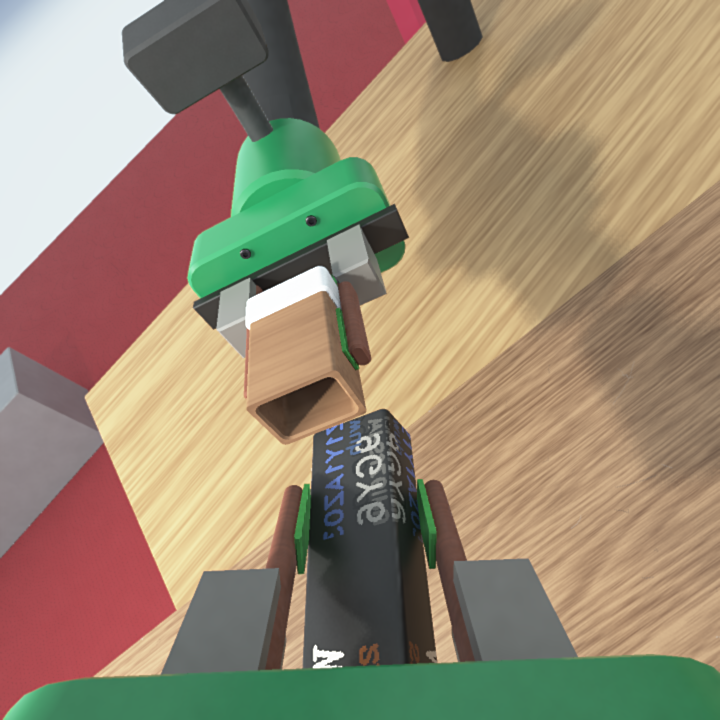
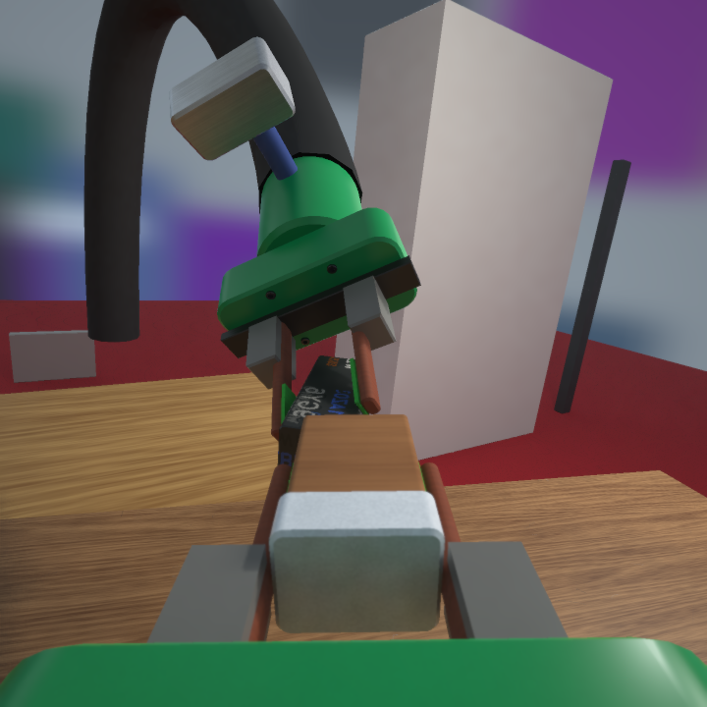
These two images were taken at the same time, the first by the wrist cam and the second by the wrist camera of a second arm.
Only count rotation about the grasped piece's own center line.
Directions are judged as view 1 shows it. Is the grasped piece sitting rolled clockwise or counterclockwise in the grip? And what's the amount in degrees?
29° counterclockwise
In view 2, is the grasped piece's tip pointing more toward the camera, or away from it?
toward
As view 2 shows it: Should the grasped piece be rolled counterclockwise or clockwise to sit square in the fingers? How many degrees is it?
29° counterclockwise
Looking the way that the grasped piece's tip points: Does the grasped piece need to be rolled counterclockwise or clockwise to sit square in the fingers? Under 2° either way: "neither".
clockwise
